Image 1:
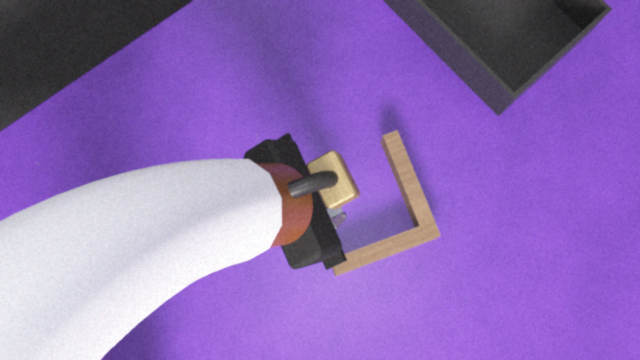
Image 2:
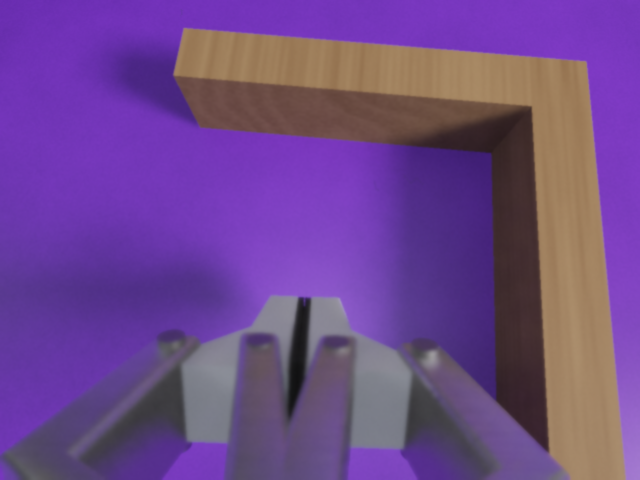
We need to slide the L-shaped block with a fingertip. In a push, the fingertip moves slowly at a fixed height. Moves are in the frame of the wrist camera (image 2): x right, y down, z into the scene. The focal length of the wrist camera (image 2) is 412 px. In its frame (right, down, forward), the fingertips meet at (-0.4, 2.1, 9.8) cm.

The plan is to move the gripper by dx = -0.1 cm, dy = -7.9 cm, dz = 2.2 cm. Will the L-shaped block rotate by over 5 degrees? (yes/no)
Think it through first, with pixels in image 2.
The push goes from (304, 326) to (304, 37).
In image 2, it goes mostly up.
The center of mass is at (446, 177). Projected to the push's height, it's at (455, 164).
The push's line passes left of the center of mass.
Pushing up, left of the center of mass, turns it clockwise.
Answer: yes

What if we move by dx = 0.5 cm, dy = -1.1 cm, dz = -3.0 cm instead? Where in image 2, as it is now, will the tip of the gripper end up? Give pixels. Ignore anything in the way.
(327, 295)

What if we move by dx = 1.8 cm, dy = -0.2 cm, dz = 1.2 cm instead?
(374, 309)
